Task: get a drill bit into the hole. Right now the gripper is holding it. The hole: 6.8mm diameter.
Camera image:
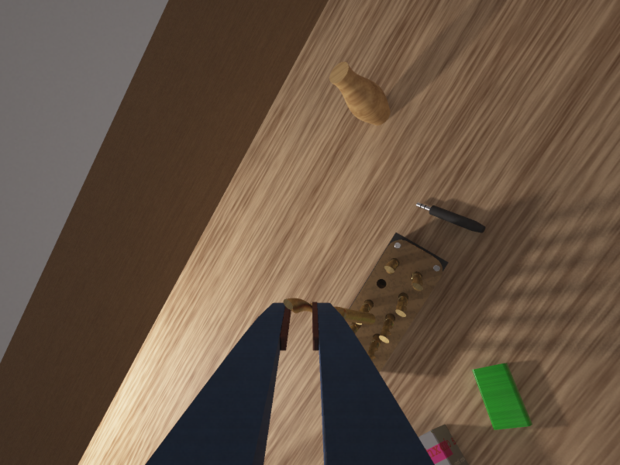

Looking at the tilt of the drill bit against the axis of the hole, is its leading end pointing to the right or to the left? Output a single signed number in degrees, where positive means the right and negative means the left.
+21.0
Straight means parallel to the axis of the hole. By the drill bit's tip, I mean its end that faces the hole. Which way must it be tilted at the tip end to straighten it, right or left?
left
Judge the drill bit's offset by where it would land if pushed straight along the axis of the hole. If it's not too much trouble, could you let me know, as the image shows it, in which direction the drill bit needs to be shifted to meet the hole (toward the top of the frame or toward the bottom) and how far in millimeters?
Toward the top of the frame, 12.5 mm
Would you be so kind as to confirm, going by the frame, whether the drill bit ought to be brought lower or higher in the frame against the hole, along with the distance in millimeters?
Higher, 12.5 mm
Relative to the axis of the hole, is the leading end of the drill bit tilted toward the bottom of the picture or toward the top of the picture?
Down
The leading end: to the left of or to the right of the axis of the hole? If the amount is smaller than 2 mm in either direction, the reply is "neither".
neither
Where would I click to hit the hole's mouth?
(381, 283)
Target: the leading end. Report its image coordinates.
(370, 319)
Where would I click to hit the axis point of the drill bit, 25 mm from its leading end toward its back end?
(347, 315)
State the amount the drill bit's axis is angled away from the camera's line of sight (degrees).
27.8
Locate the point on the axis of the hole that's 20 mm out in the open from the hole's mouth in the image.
(378, 287)
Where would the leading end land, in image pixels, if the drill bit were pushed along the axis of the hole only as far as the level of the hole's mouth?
(380, 301)
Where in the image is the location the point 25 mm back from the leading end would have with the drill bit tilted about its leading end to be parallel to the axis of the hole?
(364, 331)
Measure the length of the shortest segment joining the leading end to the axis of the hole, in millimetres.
12.5
